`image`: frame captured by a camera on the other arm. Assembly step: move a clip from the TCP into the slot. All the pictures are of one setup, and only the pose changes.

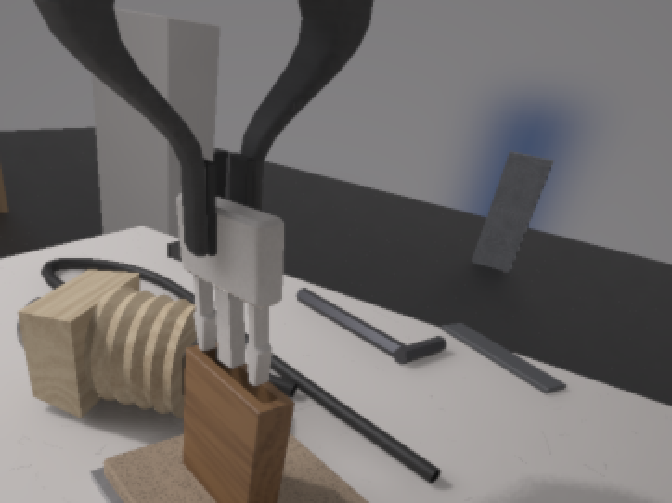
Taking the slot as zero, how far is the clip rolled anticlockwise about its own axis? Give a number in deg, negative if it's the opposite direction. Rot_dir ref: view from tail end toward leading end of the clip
1.9

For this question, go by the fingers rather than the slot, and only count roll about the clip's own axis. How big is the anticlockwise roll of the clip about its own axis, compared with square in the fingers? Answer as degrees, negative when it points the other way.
0.1

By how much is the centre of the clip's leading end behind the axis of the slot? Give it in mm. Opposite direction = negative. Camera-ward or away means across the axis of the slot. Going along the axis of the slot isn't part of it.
2.7

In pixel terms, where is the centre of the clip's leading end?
(231, 363)

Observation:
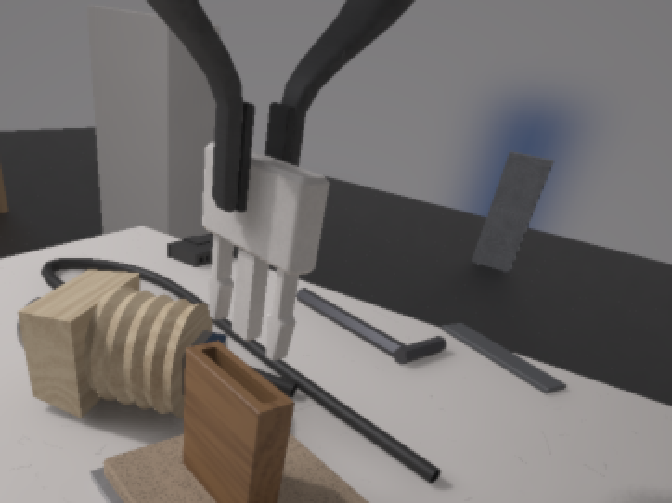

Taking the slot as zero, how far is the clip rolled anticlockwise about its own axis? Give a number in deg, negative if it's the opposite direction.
2.6

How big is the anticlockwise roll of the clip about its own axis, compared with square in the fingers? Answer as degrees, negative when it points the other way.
2.6

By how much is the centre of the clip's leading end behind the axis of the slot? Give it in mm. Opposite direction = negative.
-1.6

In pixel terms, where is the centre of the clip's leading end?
(246, 335)

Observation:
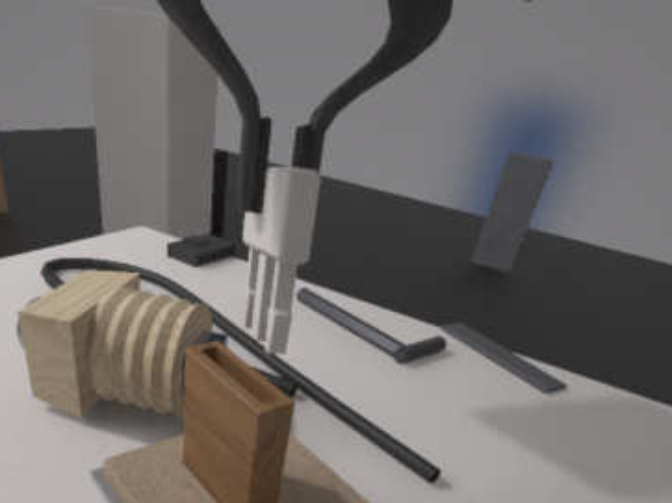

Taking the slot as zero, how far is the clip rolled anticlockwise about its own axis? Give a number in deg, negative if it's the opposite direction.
-21.4

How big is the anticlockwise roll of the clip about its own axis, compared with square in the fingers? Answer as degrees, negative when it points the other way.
0.0

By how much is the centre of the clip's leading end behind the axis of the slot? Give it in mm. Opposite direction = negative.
3.4

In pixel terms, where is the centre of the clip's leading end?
(262, 338)

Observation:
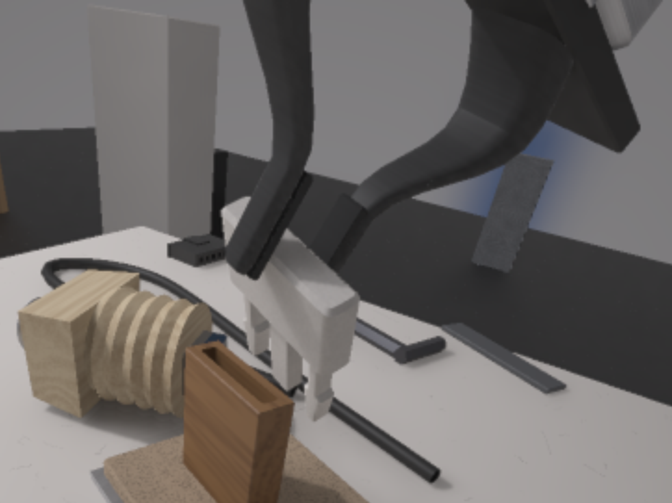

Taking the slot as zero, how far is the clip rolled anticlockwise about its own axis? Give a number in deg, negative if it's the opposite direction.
0.0

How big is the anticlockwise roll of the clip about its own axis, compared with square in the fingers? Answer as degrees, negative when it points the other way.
7.5

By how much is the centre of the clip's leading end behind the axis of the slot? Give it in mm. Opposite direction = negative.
-10.7

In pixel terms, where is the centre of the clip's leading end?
(286, 379)

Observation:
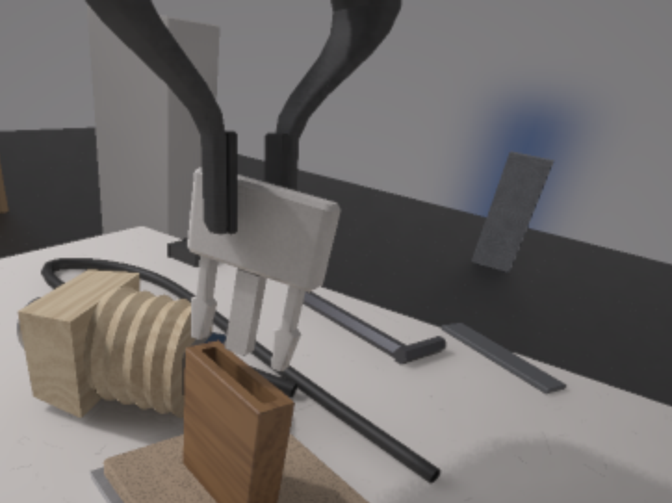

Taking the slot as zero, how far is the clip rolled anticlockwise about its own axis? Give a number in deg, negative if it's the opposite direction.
26.6

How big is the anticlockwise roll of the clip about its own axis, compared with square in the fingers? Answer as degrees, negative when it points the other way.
26.6

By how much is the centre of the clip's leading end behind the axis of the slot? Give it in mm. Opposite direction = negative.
0.1

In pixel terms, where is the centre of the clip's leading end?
(239, 351)

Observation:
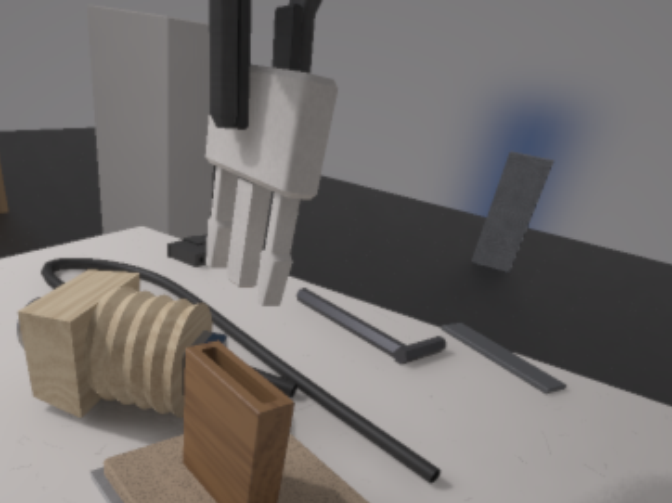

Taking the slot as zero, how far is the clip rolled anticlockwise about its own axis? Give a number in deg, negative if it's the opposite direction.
-5.1

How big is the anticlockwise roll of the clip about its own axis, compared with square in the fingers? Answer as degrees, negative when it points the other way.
0.0

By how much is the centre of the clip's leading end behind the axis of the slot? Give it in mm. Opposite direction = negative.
-7.4

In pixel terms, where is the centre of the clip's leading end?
(240, 283)

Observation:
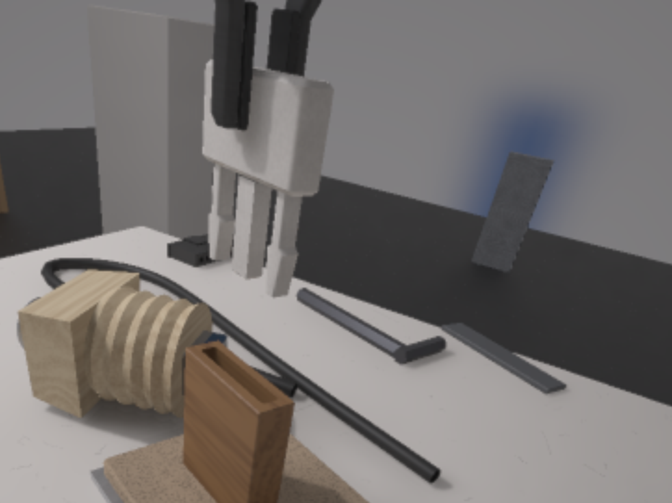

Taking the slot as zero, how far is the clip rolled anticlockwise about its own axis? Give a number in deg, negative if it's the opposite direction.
0.0

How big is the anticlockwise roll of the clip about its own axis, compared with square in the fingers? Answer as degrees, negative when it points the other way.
0.0

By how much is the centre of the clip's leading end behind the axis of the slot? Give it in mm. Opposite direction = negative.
0.0

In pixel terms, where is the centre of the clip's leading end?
(246, 274)

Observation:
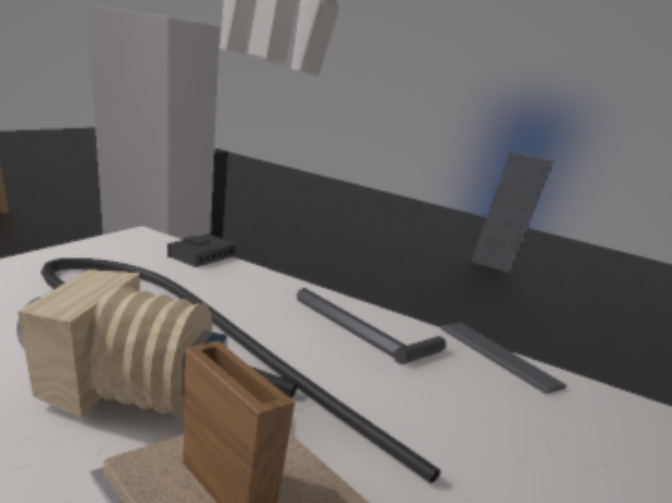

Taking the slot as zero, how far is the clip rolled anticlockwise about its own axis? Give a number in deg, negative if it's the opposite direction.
-0.5

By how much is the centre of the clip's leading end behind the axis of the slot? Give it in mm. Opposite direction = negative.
0.1

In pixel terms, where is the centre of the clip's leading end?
(266, 61)
